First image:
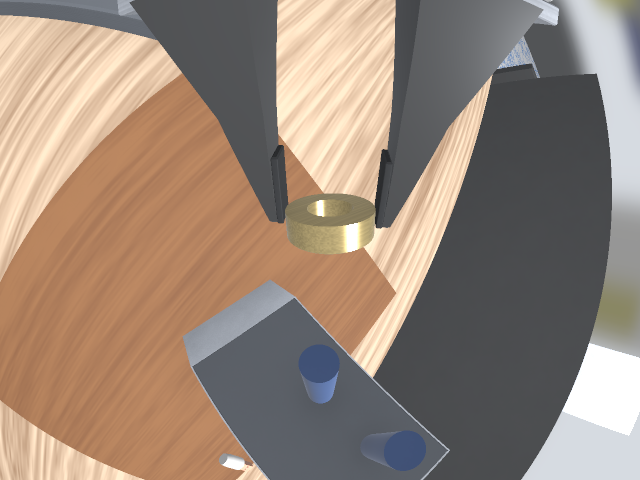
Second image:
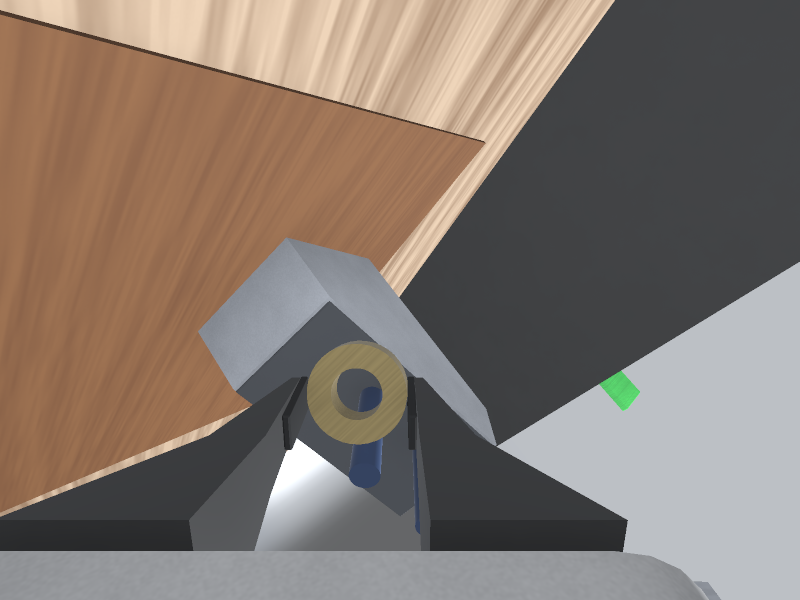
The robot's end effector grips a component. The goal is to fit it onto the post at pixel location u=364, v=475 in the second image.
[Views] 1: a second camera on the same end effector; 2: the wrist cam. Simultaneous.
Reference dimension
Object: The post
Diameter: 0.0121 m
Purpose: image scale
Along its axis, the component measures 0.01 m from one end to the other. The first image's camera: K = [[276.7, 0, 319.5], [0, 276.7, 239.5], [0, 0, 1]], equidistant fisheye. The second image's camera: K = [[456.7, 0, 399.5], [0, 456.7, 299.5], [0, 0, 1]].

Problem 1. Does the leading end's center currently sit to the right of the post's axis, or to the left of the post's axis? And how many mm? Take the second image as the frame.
4.8 mm left

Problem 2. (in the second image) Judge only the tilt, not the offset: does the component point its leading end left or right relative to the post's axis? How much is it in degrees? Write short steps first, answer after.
Leading end at [360, 387]
10 mm back along its center line: [356, 394]
If it were straight, that would be at [358, 405]
The difference has a component of 3.3 px left
At about 3.28 px/mm, that's 3.3 / 3.28 = 1.0 mm
Its back end leans asin(1.0 / 10) = 6° that way, so its leading end points right
Answer: 6 degrees right

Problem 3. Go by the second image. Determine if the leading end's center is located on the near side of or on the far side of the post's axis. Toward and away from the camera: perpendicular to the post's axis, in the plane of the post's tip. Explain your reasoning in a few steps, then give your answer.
The second image: leading end at [360, 387], post at [364, 475]
The first image: leading end at [330, 232], post at [319, 363]
Let g be the gap along the axis, d the offset away from the second image's camera, and s the offset to the right in the second image
s ≈ -4.8 mm
In the second image it looks -26.6 mm out along the axis: 0.69 g + 0.72 d + 0.01 s = -26.6
In the first image it looks 44.5 mm out along the axis: 0.26 g - 0.94 d - 0.24 s = 44.5
Solving: g = 7.5 mm, d = -44.0 mm
Answer: near side

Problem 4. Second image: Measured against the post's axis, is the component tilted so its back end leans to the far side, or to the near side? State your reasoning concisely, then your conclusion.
Leading end at [360, 387]
10 mm back along its center line: [356, 394]
If it were straight, that would be at [358, 405]
The difference has a component of 9.7 px to the near side
At about 2.75 px/mm, that's 9.7 / 2.75 = 3.5 mm
Its back end leans asin(3.5 / 10) = 20° that way, so its leading end points to the far side
Answer: near side
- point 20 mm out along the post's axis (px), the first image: [317, 341]
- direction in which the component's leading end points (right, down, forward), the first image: [0.04, 0.88, 0.47]
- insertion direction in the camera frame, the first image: [0.01, 0.65, 0.76]
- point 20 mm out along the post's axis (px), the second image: [360, 519]
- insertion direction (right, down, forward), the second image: [0.00, -0.38, 0.93]
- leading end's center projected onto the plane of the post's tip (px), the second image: [362, 374]
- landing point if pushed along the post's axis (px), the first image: [330, 246]

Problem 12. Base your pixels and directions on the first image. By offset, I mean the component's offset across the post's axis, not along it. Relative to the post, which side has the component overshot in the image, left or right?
Right

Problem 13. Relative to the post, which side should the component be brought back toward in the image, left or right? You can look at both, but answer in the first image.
Left

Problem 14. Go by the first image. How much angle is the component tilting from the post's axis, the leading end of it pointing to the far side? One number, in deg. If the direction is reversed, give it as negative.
-21
